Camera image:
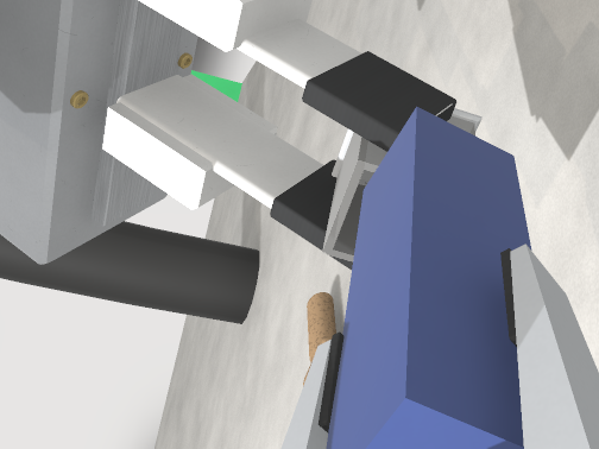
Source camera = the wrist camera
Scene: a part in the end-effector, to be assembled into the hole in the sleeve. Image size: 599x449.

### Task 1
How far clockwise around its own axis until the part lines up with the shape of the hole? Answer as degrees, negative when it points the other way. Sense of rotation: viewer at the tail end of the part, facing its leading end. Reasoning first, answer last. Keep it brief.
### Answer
Across its leading end, its midline runs from [389, 149] to [484, 196]
Matched to the hole, that would run from [385, 156] to [488, 189]
So it's rolled about 10° clockwise
Final answer: -10

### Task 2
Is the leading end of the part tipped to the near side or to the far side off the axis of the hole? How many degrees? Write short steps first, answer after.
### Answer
If it were straight, the part would be seen about 36° from end-on
It's seen about 32° from end-on
Its tail end leans 36 - 32 = 4° to the near side, so its leading end points to the far side
Final answer: Far side, 4°

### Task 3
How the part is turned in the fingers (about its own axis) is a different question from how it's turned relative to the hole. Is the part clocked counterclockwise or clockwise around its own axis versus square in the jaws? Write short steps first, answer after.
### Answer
Across its leading end, its midline runs from [389, 149] to [484, 196]
Square in the fingers, that would run from [406, 133] to [467, 210]
So it's rolled about 26° counterclockwise
Final answer: Counterclockwise

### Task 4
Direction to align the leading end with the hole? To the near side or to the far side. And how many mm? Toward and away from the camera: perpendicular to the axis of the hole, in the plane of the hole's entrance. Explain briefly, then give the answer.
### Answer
Leading end at [437, 173], hole at [398, 225]
Gap along the axis ≈ 3.1 mm
Pushed straight in, it lands at [437, 164]
Its miss has a component of 63.2 px to the near side
Scale that way ≈ 3.66 px/mm
Offset = 63.2 / 3.66 = 17.3 mm
Final answer: Far side, 17.3 mm

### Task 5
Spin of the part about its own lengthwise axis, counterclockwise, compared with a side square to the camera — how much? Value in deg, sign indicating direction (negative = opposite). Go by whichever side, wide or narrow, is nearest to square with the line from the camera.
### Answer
-31
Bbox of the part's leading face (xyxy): [363, 106, 514, 234]
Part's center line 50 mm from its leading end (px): [440, 351]
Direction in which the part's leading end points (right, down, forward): [0.02, -0.44, 0.90]
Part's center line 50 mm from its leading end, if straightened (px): [436, 366]
